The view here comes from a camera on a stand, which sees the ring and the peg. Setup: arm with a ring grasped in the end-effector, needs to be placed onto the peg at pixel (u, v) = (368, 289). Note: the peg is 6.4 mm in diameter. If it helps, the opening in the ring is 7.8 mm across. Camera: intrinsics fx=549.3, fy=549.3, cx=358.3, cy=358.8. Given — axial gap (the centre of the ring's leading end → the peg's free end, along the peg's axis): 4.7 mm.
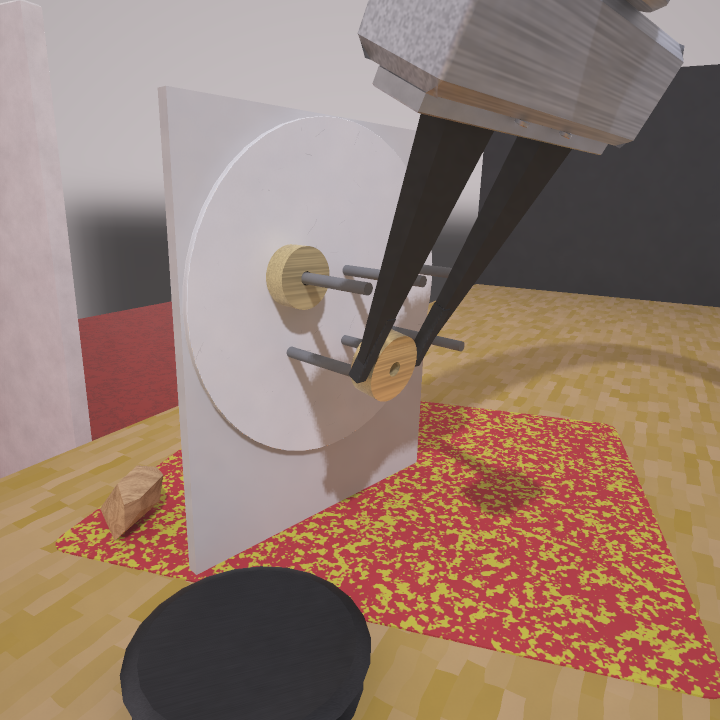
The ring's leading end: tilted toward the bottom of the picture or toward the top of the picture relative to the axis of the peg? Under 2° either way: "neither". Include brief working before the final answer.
Leading end at (374, 359)
10 mm back along its center line: (389, 366)
If it were straight, that would be at (389, 363)
The difference has a component of 3.1 px toward the bottom of the picture
At about 2.04 px/mm, that's 3.1 / 2.04 = 1.5 mm
Its tail end leans asin(1.5 / 10) = 9° that way, so its leading end points toward the top of the picture
Answer: up
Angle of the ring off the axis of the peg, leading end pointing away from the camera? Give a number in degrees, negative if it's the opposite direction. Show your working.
If it were straight, the ring would be seen about 51° from end-on
It's seen about 56° from end-on
Its tail end leans 56 - 51 = 5° further from the camera, so its leading end points nearer to the camera
Answer: -5
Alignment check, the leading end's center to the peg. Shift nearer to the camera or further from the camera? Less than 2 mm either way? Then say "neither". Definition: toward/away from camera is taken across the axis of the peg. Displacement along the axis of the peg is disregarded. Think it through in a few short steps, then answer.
Leading end at (374, 359), peg at (368, 289)
Gap along the axis ≈ 4.7 mm
Pushed straight on, it lands at (367, 357)
Its miss has a component of 13.9 px further from the camera
Scale that way ≈ 1.32 px/mm
Offset = 13.9 / 1.32 = 10.5 mm
Answer: nearer
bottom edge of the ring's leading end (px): (362, 390)
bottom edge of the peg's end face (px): (367, 295)
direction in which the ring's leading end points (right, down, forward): [-0.73, -0.36, 0.58]
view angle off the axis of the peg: 48°
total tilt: 10°
